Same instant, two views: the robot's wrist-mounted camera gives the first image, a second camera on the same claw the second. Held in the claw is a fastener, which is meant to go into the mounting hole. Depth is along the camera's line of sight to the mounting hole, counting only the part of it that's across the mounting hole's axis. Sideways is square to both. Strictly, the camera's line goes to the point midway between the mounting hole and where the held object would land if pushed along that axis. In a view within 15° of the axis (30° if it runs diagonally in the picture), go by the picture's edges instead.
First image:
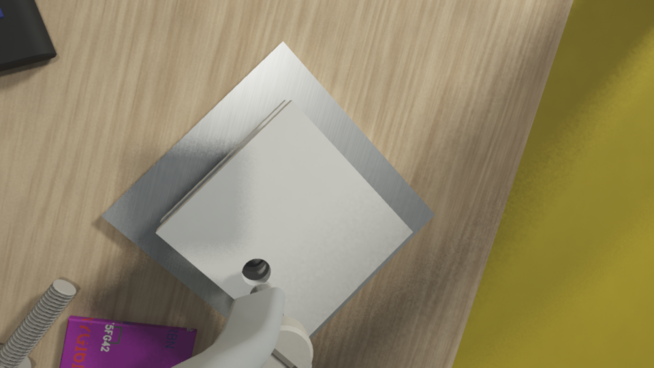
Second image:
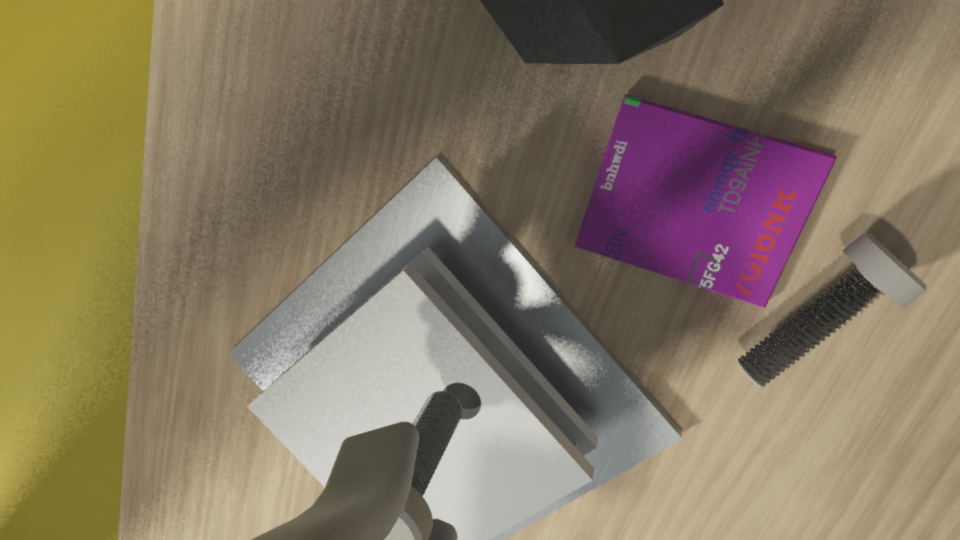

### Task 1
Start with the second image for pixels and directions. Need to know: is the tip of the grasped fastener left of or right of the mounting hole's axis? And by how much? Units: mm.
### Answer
Left, 3.0 mm

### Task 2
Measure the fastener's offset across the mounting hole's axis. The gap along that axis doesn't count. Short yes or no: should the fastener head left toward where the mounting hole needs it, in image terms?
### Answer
No

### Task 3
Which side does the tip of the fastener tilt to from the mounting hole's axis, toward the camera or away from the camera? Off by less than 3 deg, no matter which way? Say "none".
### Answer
none

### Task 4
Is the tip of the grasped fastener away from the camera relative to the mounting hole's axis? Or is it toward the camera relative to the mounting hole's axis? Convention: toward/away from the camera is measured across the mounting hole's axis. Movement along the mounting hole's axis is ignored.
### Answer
Toward
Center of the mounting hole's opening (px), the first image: (256,272)
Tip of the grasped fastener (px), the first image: (262,294)
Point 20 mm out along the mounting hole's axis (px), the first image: (261,293)
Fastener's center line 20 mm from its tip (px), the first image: (269,318)
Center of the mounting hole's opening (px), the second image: (460,401)
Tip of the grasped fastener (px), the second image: (444,406)
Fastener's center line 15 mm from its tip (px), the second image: (425,442)
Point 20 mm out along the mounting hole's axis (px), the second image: (438,444)
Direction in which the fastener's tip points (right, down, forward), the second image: [0.25, -0.37, 0.90]
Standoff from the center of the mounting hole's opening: 11.0 mm
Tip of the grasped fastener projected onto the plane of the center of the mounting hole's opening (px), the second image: (456,385)
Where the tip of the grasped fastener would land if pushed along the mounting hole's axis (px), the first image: (259,283)
